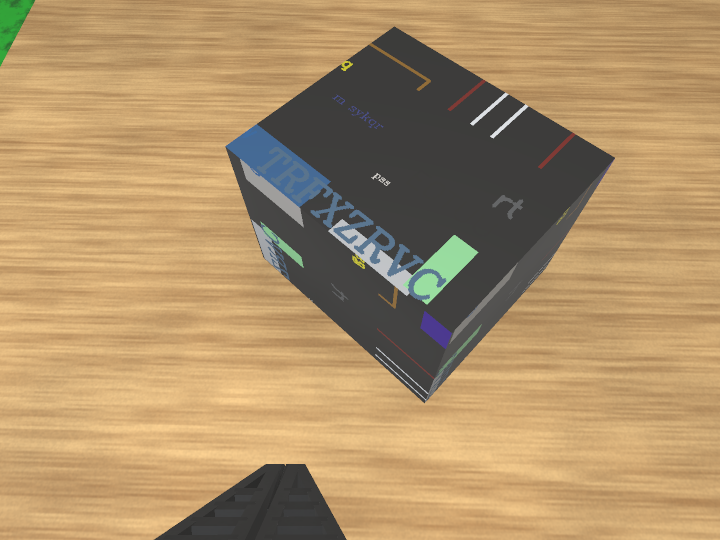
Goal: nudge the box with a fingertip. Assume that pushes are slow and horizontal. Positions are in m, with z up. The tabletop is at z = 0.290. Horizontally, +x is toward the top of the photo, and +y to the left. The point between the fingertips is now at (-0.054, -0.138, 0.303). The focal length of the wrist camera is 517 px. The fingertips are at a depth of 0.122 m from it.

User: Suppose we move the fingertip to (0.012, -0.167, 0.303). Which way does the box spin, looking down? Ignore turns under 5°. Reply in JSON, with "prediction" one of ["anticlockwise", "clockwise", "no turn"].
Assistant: {"prediction": "no turn"}
